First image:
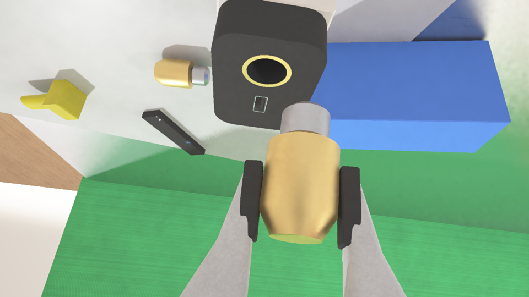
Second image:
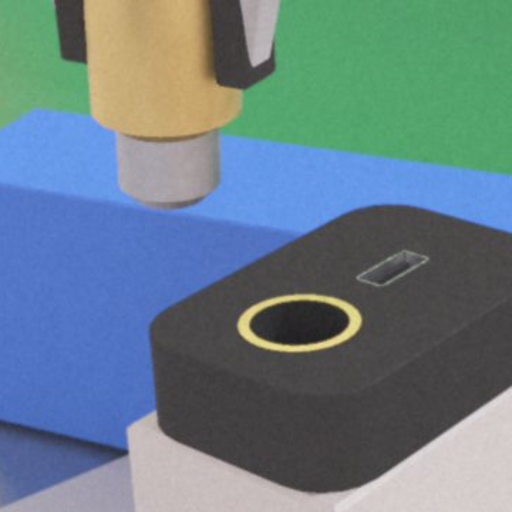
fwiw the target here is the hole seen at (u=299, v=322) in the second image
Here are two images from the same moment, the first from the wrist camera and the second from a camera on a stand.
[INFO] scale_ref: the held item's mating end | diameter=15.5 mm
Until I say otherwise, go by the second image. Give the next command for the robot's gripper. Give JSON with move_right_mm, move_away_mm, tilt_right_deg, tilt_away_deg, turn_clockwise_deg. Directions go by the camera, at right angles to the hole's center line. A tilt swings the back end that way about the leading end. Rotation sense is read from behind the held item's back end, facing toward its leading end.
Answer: {"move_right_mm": 18.5, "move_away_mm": -0.1, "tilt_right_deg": -2, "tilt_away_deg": 1, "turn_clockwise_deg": 0}
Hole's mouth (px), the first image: (266, 72)
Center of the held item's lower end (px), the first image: (306, 110)
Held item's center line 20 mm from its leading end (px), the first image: (301, 166)
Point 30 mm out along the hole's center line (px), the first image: (259, 140)
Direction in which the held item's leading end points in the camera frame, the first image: [0.13, -0.90, 0.41]
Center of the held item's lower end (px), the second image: (170, 194)
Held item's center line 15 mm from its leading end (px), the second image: (166, 101)
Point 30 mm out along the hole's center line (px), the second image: (290, 143)
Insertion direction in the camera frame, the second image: [0.07, 0.87, 0.49]
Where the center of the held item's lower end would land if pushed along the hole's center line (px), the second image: (182, 330)
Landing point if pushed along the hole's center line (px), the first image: (308, 55)

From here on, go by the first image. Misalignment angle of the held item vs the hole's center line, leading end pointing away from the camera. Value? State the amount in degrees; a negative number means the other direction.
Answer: 0

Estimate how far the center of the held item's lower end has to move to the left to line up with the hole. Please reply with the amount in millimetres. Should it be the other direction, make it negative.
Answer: 15.1

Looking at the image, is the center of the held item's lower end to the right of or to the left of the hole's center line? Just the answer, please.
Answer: Right

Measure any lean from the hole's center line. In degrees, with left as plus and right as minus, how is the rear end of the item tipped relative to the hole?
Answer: +3°

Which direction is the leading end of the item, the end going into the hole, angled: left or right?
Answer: right
